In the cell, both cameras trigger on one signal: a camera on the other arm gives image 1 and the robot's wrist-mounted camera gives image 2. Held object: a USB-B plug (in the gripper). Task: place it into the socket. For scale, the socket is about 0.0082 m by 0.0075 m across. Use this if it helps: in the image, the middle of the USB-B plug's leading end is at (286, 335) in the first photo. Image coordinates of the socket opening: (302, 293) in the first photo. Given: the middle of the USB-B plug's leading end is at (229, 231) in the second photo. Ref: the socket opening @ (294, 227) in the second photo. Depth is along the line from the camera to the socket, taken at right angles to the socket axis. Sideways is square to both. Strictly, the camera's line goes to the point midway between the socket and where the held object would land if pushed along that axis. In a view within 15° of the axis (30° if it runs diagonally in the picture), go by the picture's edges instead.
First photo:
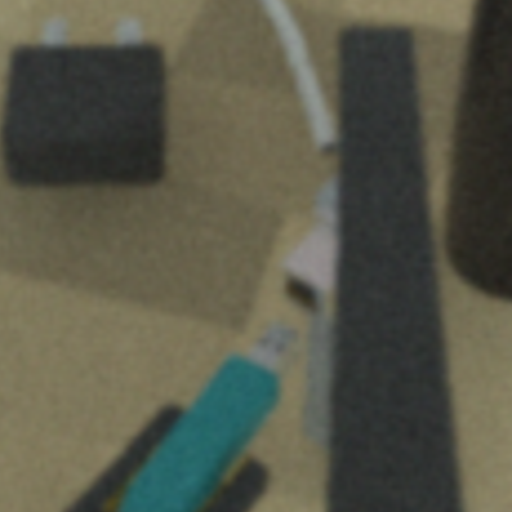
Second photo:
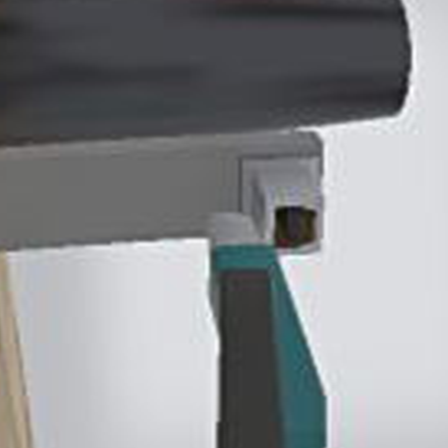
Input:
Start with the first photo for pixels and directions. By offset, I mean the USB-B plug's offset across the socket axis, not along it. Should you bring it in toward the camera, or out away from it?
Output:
In toward the camera
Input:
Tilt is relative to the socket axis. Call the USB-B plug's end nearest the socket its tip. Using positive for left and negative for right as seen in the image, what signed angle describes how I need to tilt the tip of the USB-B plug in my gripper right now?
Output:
-7°
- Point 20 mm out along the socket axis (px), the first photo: (237, 358)
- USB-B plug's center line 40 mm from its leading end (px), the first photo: (179, 480)
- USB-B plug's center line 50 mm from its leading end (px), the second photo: (289, 436)
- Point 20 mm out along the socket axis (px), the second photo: (321, 281)
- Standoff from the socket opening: 3 mm
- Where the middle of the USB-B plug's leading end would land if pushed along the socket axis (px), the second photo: (226, 224)
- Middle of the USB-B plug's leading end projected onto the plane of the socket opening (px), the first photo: (294, 327)
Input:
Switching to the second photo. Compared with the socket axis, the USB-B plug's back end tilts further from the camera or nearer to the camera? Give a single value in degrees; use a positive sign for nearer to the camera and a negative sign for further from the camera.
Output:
-7
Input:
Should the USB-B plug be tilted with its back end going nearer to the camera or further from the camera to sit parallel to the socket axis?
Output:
Nearer
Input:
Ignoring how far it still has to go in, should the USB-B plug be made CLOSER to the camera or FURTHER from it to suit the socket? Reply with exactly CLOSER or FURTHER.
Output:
FURTHER
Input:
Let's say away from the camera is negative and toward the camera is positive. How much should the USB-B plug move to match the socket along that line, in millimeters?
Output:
-6 mm
